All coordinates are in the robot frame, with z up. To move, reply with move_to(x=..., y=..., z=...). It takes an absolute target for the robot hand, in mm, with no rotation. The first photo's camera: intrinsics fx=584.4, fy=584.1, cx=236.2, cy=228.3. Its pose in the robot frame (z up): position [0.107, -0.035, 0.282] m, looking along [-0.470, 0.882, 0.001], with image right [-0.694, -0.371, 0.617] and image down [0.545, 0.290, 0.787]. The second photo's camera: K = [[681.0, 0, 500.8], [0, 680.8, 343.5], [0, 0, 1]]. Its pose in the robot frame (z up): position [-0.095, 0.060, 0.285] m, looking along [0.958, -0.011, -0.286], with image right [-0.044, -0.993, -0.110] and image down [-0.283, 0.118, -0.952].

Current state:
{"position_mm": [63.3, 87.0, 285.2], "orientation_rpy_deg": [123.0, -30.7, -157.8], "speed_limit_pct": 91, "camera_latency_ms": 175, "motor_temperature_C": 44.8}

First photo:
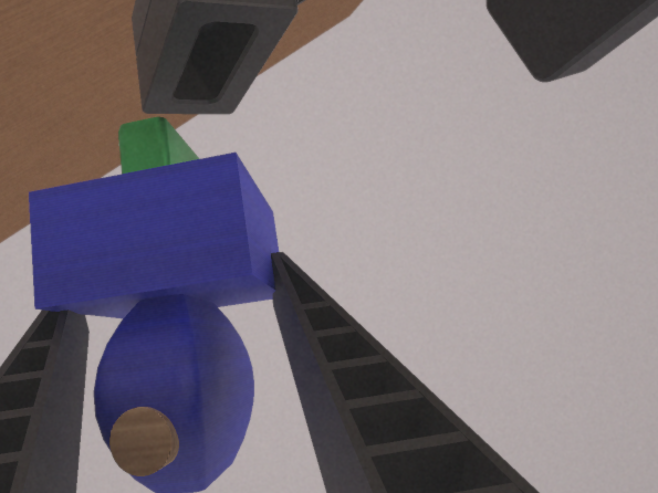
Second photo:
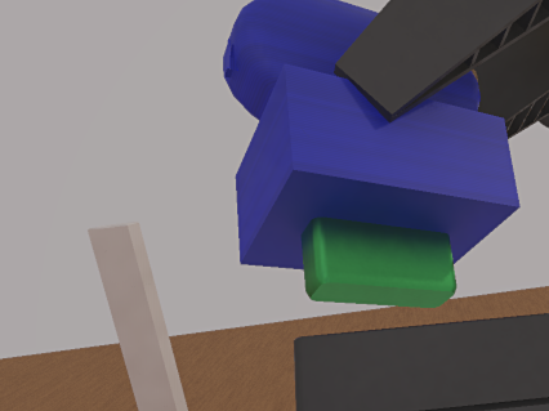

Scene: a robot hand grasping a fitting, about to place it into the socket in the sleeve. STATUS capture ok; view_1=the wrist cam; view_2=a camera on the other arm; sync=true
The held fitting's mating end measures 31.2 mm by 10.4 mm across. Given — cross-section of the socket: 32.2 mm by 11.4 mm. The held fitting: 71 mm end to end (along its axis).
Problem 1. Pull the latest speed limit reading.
91%

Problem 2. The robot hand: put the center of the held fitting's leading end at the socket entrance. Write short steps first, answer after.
Now at [63.3, 87.0, 285.2]
Move by [-16.7, -9.4, -6.8]
x: 63.3 - 16.7 = 46.6
y: 87.0 - 9.4 = 77.6
z: 285.2 - 6.8 = 278.4
Answer: move_to(x=46.6, y=77.6, z=278.4)

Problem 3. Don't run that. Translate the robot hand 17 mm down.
move_to(x=63.3, y=87.0, z=268.2)
